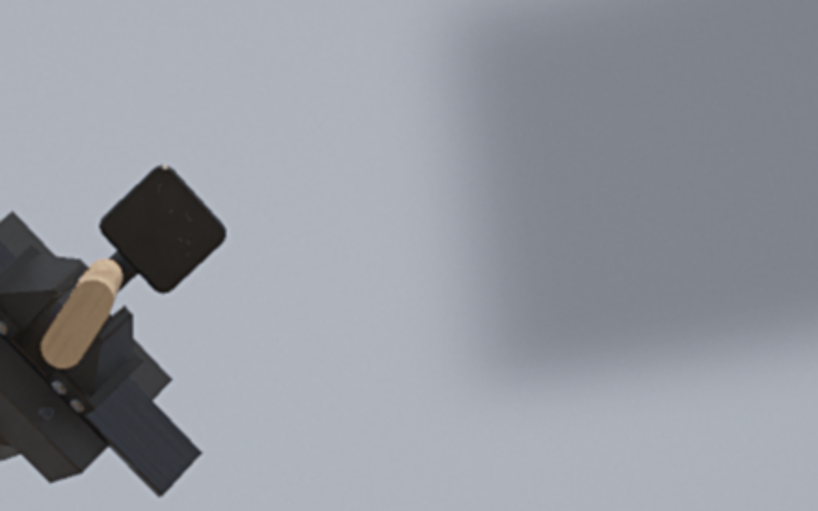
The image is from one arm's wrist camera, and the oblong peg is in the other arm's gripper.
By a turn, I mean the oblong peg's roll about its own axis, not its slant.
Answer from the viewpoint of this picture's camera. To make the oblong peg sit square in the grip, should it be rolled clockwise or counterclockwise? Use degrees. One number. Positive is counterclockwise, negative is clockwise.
-13.9
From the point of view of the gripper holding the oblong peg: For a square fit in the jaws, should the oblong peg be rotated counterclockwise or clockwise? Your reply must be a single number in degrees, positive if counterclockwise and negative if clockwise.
13.9
